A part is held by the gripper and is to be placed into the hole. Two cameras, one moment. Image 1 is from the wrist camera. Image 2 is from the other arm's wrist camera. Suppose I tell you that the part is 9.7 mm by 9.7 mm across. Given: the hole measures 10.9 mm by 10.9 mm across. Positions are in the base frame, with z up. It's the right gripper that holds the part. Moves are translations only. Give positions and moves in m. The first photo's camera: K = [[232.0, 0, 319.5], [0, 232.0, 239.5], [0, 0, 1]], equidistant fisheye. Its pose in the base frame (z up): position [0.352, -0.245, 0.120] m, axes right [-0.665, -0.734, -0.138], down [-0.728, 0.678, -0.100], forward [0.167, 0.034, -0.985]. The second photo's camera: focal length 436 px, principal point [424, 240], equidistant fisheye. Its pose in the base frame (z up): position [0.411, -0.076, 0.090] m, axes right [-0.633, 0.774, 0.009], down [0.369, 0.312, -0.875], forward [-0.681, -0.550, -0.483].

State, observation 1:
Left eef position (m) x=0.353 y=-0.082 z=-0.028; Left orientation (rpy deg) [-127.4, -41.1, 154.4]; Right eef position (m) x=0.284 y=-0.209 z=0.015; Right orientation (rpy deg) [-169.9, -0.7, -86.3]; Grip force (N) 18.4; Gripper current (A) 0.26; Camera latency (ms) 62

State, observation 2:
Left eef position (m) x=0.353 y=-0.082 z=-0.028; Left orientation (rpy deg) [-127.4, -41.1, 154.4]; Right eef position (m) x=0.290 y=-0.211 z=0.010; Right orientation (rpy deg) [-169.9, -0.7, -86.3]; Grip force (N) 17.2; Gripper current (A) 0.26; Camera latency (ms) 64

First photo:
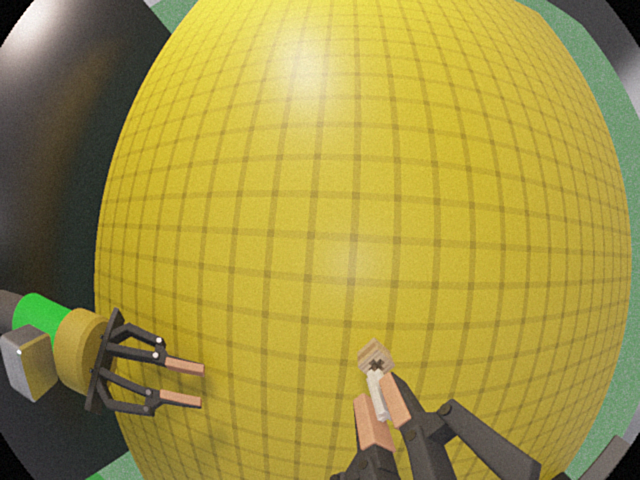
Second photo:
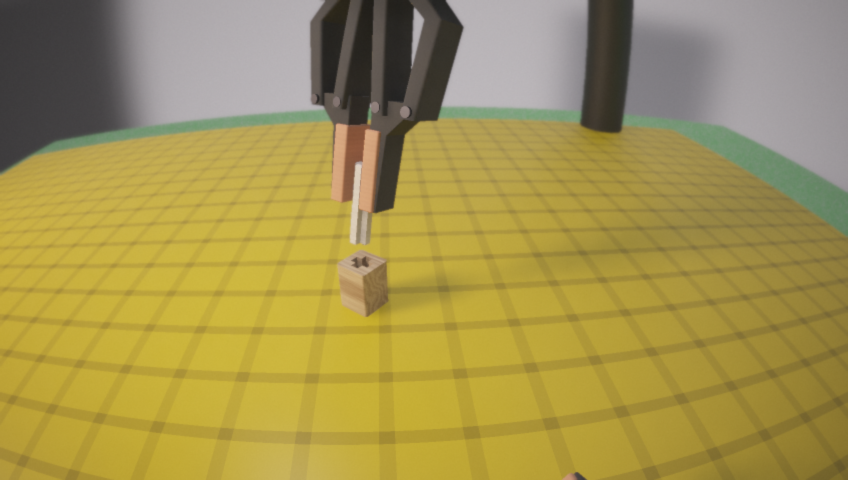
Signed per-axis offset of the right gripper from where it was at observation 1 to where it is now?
x=0.006 y=-0.002 z=-0.005
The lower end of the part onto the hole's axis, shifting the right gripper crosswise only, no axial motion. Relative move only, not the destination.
x=-0.002 y=-0.002 z=0.000
